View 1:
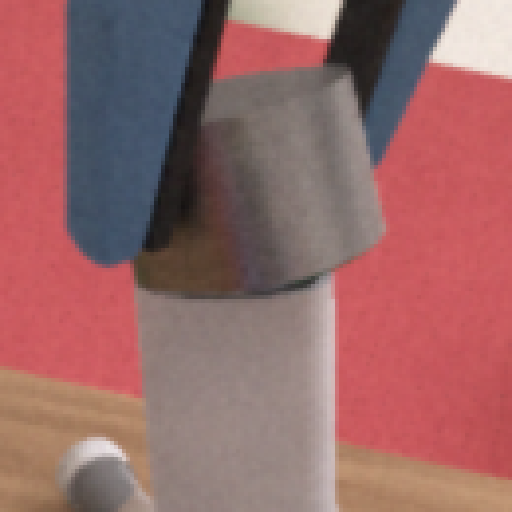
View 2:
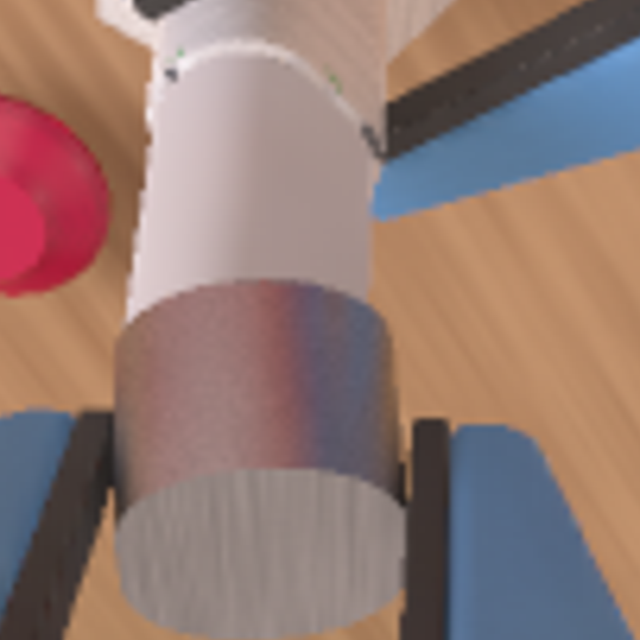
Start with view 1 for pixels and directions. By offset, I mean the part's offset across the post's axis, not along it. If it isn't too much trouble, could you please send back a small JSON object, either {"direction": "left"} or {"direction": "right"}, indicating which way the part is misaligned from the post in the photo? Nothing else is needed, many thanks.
{"direction": "right"}

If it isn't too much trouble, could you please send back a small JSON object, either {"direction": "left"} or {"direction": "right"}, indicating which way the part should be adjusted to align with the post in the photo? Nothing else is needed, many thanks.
{"direction": "left"}

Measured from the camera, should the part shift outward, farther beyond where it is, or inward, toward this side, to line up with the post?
Outward

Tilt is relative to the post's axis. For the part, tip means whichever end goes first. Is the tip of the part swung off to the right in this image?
Yes.

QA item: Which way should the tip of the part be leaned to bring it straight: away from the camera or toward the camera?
The tip should be leaned 5° away from the camera.

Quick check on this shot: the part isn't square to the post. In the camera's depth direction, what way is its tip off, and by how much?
Toward the camera, 5°

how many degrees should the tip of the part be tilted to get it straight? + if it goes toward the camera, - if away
-5°
